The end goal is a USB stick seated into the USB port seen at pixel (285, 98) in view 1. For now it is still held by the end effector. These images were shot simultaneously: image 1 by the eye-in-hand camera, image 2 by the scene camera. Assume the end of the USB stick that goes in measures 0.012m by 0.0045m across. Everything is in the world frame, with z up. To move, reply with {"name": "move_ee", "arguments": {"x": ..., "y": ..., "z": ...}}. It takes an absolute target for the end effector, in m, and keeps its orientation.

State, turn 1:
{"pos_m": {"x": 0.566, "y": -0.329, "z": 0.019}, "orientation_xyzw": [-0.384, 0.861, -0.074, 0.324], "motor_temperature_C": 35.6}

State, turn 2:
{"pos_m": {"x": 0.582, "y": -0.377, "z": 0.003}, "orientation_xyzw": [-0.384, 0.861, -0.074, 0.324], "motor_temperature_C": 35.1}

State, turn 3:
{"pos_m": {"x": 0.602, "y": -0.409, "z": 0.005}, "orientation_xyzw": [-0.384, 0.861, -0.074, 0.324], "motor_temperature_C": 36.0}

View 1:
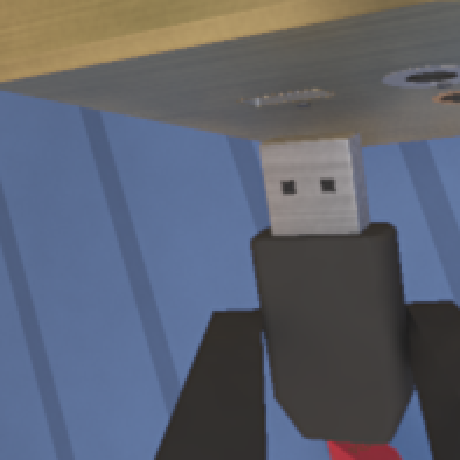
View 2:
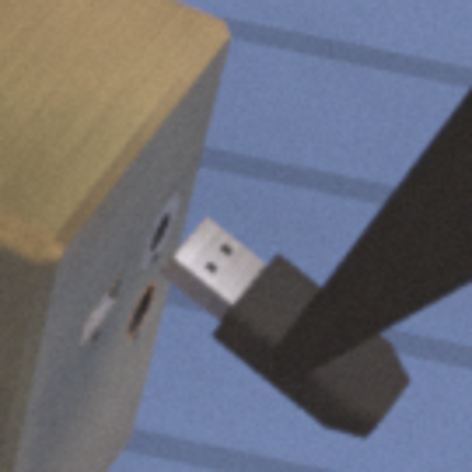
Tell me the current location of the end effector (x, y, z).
{"x": 0.602, "y": -0.409, "z": 0.005}
